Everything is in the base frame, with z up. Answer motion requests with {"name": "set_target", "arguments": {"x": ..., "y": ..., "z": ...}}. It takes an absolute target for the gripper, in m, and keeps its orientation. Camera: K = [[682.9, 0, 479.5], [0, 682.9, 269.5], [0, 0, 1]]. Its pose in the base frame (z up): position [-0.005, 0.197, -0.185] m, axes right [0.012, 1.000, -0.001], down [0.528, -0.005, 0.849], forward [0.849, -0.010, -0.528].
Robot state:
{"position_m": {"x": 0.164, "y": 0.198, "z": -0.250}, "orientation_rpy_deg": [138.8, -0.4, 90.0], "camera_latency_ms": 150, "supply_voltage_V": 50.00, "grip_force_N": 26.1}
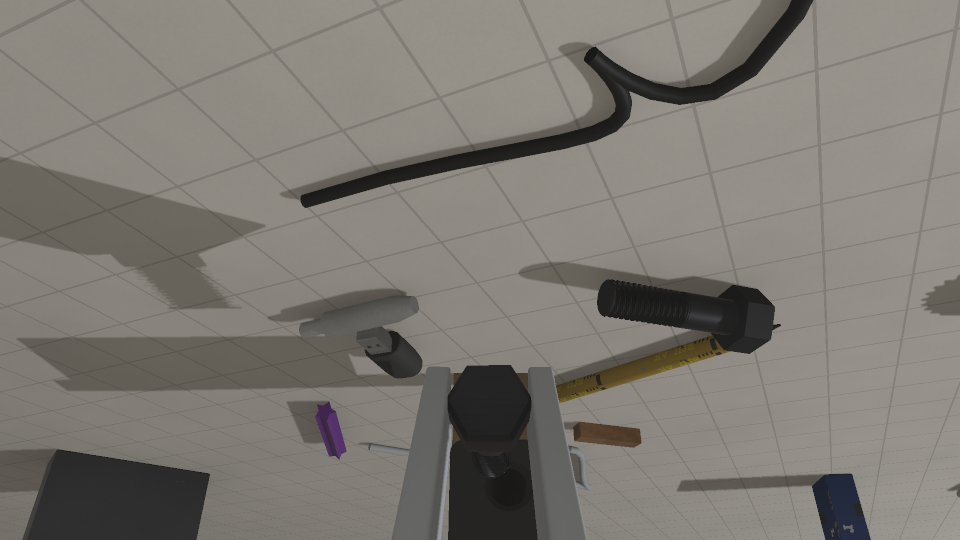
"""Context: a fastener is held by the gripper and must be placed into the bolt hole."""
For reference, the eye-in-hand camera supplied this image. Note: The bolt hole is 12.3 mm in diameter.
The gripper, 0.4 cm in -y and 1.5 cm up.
{"name": "set_target", "arguments": {"x": 0.164, "y": 0.194, "z": -0.235}}
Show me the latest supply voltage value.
50.00 V
